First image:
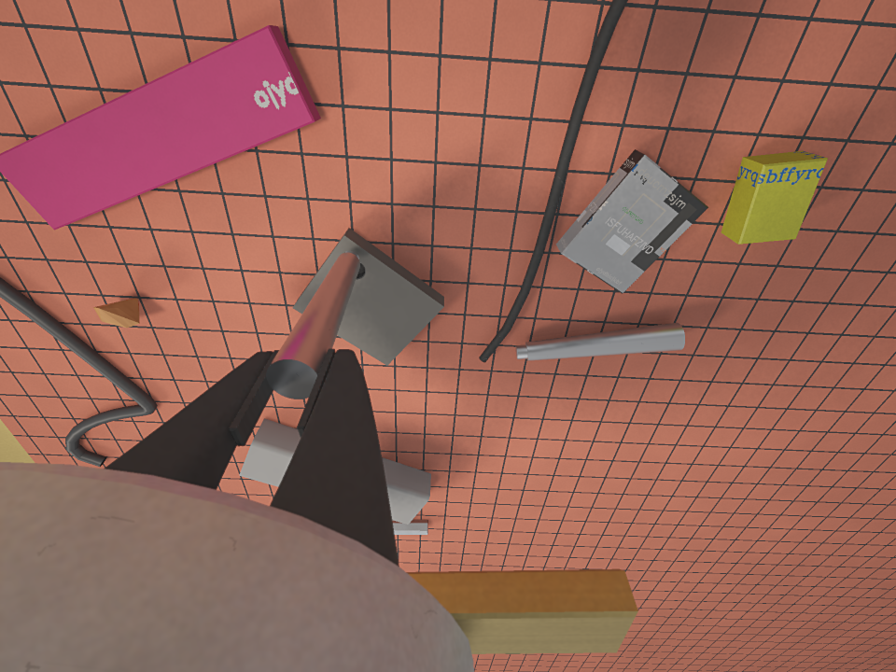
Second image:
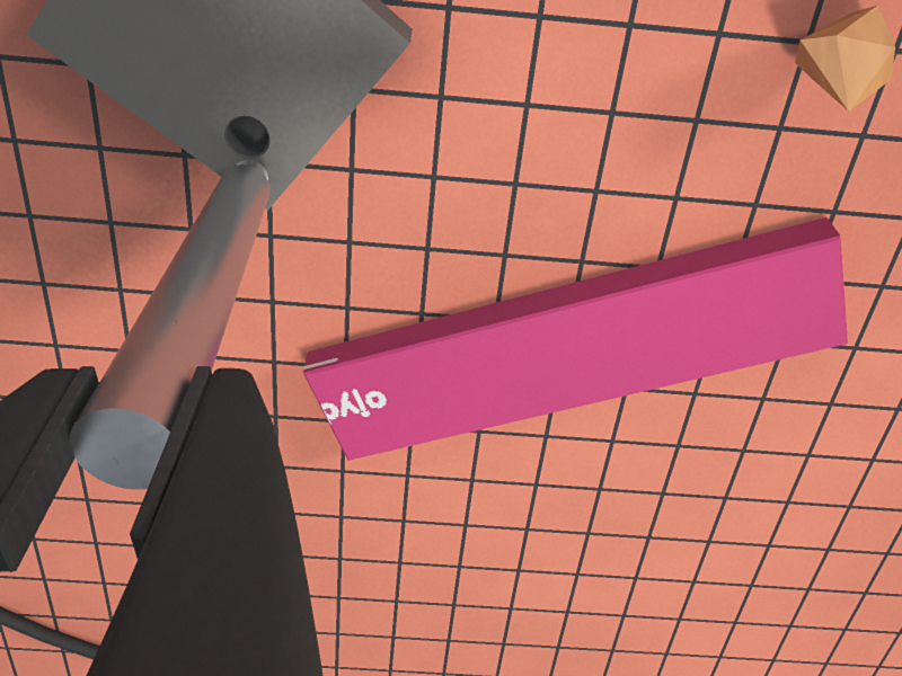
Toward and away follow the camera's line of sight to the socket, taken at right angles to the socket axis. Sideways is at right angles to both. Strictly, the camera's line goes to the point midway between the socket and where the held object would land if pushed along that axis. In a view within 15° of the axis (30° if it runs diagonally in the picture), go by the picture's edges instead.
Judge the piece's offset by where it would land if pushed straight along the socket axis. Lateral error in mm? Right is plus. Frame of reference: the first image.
-3.5 mm
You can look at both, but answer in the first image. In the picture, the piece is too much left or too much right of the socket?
Too much left
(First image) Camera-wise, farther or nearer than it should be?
Nearer
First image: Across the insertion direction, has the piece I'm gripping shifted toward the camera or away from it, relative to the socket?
It has shifted toward the camera.
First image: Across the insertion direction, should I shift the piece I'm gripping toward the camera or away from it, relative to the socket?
I should shift it away from the camera.
